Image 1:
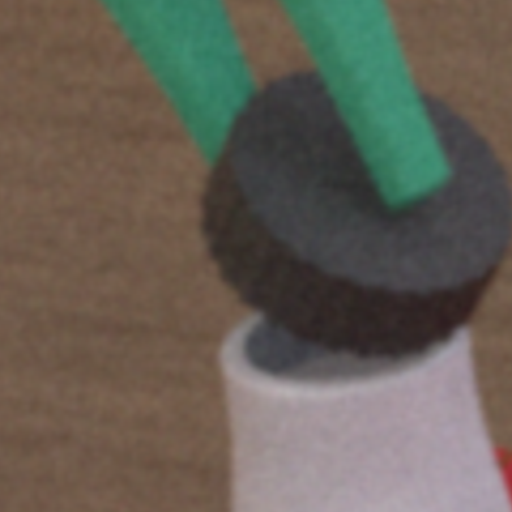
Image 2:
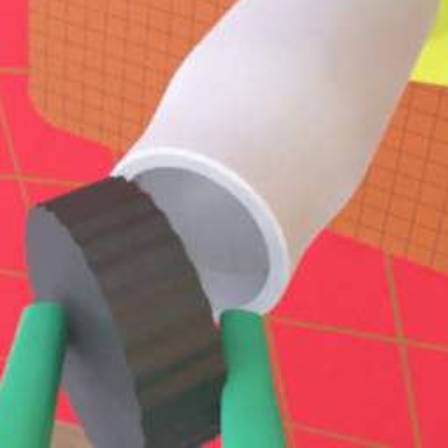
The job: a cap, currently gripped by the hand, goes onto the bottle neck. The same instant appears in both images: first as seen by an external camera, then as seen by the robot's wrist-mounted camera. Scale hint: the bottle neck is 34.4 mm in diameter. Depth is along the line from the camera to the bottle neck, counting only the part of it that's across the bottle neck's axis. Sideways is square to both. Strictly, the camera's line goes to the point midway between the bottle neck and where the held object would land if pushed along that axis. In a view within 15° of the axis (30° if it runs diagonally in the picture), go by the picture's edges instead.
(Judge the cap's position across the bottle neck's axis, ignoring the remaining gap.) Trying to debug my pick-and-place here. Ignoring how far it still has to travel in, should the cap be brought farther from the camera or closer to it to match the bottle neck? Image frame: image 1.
Closer
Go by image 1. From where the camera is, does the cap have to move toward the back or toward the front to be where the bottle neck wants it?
front
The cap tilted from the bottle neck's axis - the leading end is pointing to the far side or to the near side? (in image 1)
far side
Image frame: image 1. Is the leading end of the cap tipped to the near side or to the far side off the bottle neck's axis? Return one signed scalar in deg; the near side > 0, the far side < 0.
-24.7
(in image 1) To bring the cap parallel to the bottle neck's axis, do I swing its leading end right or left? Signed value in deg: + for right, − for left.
23.7
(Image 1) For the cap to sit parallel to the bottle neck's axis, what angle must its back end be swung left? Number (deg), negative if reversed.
23.7
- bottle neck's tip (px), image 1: (342, 334)
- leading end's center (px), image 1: (342, 243)
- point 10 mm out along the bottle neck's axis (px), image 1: (333, 270)
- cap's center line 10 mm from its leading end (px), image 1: (365, 195)
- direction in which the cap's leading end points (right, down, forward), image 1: [-0.33, 0.70, 0.63]
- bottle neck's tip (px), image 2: (189, 239)
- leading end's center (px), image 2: (156, 303)
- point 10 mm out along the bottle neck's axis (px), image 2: (164, 278)
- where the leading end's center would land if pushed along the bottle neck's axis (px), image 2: (189, 251)
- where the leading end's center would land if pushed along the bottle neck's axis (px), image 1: (354, 327)
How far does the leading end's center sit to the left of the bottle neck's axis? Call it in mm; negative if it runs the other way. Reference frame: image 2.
-1.1
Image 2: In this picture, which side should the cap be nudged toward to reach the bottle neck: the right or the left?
It should be nudged toward the left.
